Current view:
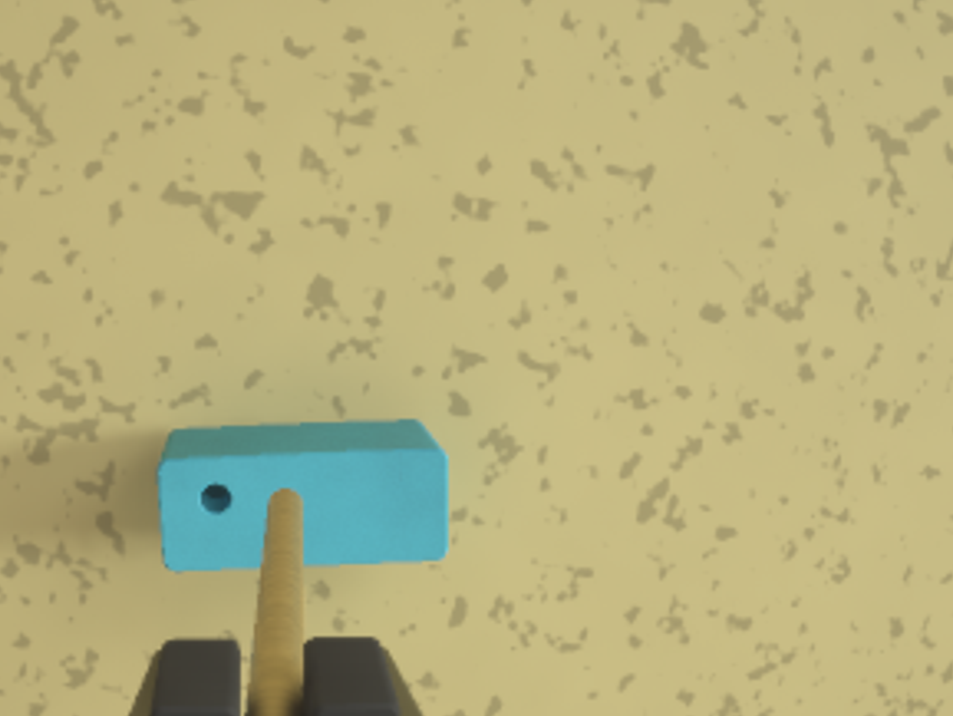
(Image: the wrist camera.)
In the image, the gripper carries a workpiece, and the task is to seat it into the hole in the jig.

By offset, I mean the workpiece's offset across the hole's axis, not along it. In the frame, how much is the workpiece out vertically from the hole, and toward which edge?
10.4 mm, toward the top edge
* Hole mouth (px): [215, 499]
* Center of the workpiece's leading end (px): [285, 505]
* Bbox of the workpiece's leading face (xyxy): [267, 488, 303, 522]
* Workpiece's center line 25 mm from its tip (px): [283, 546]
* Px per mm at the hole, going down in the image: 4.4
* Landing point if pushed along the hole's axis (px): [278, 453]
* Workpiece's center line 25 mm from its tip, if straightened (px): [291, 546]
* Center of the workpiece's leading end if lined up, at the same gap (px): [209, 559]
